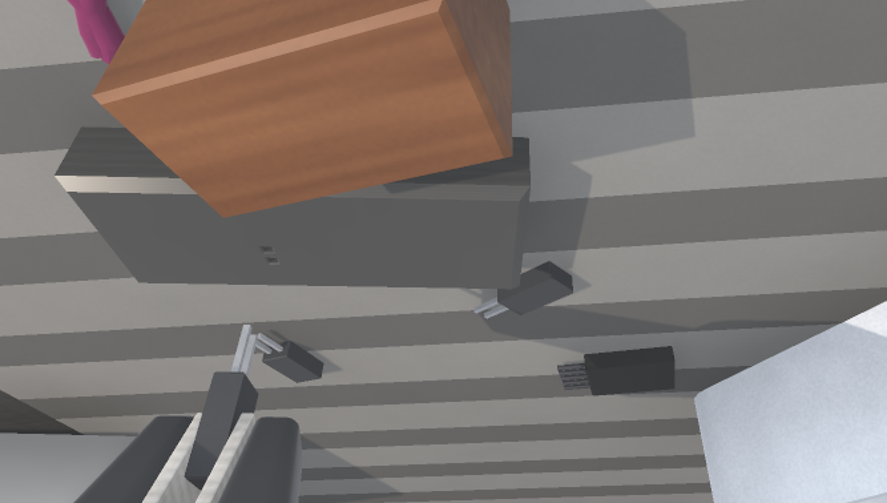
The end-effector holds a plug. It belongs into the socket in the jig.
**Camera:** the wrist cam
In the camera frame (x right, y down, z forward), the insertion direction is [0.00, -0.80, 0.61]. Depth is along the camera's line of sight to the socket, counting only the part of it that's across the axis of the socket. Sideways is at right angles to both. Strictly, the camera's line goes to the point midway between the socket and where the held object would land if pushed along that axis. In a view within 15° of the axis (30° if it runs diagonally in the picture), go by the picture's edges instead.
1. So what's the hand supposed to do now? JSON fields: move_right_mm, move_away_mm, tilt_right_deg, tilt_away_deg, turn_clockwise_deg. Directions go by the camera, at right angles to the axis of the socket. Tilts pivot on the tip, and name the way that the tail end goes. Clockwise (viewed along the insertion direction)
{"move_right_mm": -0.1, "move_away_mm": -0.2, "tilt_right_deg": 0, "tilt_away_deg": 0, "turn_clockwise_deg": 0}
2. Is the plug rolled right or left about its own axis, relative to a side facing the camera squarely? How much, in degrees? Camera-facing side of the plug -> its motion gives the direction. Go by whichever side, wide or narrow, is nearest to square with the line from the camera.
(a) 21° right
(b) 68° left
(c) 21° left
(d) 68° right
c
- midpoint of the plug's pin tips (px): (250, 331)
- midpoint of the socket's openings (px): (270, 255)
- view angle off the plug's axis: 65°
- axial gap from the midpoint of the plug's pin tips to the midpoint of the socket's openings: 14.7 mm
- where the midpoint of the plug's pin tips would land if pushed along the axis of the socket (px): (270, 256)
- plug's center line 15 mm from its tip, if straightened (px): (227, 422)
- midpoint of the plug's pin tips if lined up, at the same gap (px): (250, 330)
